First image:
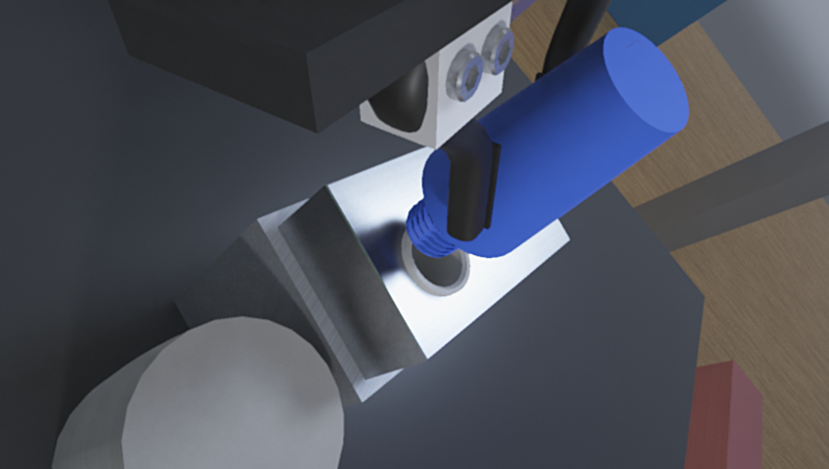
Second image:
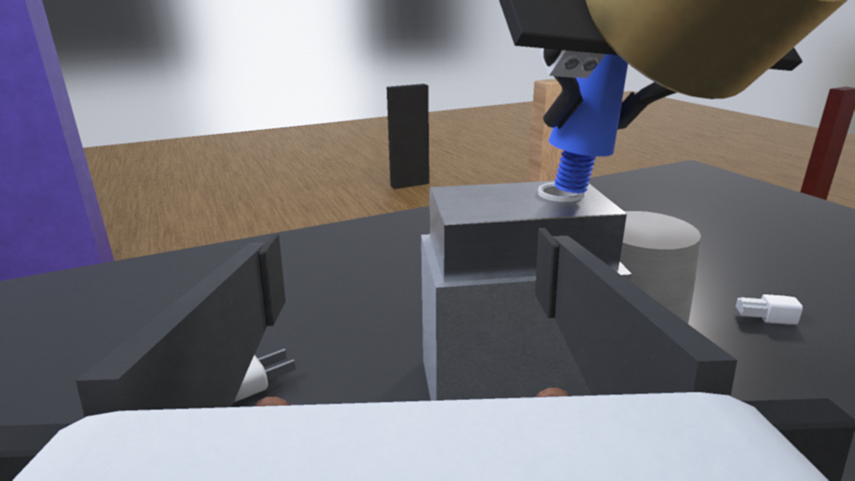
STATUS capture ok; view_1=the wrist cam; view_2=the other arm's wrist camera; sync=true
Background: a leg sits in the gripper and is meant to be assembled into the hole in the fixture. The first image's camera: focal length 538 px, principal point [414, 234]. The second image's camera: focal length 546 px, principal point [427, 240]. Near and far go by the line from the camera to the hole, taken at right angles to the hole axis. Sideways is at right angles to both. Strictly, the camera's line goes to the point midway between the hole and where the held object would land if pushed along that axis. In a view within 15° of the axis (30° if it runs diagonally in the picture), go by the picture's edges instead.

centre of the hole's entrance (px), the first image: [440, 254]
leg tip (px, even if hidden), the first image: [431, 229]
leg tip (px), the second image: [570, 187]
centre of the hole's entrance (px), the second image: [561, 189]
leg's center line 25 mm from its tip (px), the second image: [583, 135]
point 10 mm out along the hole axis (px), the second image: [563, 169]
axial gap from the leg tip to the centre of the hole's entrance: 3.3 mm
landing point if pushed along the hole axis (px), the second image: [569, 194]
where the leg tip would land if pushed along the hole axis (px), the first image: [423, 234]
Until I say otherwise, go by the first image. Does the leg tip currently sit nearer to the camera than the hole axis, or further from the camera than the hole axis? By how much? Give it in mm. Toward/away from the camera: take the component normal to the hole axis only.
1.8 mm nearer
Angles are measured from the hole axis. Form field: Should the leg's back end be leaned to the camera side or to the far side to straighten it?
The back end should be leaned 7° to the far side.
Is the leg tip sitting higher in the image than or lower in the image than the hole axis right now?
higher
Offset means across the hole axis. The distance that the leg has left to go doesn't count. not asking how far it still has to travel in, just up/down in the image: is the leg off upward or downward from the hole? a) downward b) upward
b
